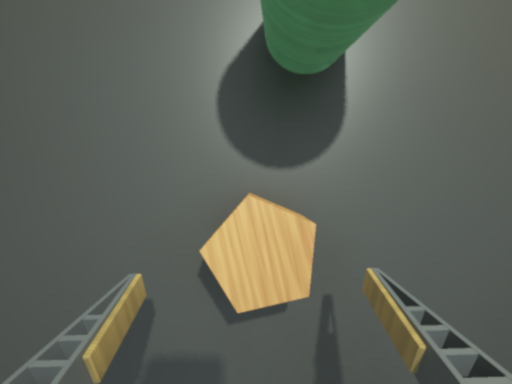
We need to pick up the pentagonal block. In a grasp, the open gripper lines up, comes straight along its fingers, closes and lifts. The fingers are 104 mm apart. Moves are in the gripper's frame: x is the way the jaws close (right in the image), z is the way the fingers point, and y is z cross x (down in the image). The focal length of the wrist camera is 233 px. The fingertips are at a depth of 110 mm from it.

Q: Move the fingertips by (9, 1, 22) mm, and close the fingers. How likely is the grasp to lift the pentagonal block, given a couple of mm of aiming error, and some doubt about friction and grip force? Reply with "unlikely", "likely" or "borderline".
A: likely
